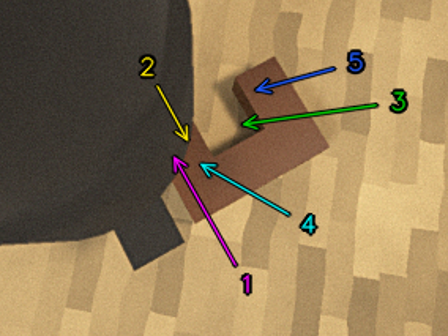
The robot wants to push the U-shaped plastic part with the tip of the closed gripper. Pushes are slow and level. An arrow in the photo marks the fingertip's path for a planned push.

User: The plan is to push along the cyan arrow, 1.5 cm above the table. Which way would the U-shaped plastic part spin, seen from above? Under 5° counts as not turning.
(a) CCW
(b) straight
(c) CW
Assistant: c

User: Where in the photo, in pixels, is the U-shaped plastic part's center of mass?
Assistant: [237, 146]

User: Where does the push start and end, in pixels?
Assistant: From [288, 214] to [201, 164]
